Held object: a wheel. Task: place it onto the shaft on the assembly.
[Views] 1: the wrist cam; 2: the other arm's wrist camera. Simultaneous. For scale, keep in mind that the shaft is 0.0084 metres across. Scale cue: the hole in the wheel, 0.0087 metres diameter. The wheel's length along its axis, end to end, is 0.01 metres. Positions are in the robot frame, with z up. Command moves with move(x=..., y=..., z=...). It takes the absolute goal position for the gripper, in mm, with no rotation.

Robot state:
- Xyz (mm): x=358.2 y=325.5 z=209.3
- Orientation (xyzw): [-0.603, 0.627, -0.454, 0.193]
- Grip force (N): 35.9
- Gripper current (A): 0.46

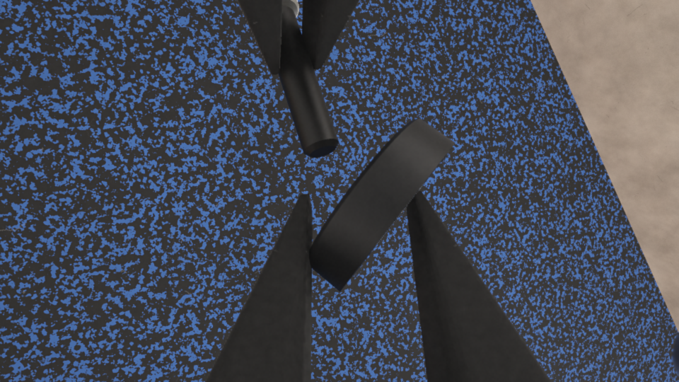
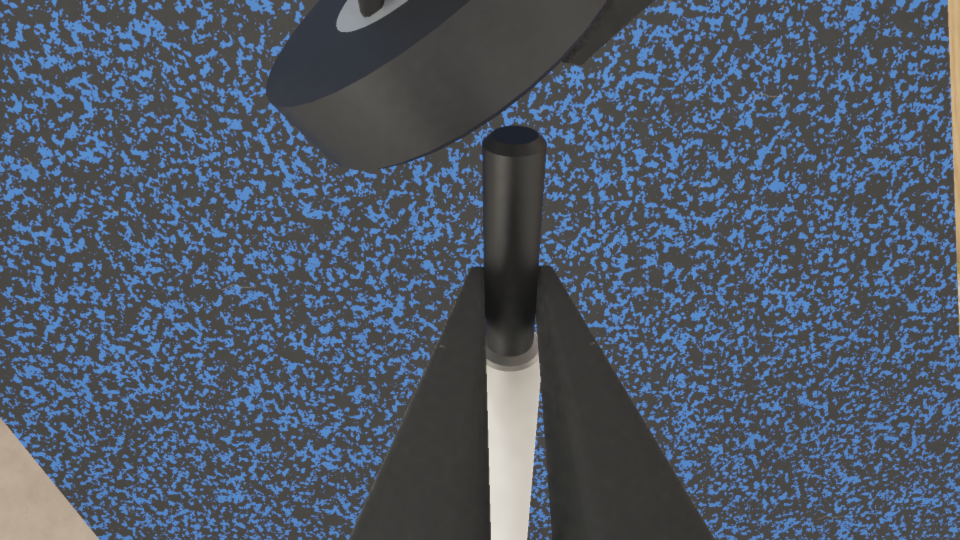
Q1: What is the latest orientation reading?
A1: [-0.603, 0.627, -0.454, 0.193]
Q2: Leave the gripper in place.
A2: move(x=358.2, y=325.5, z=209.3)
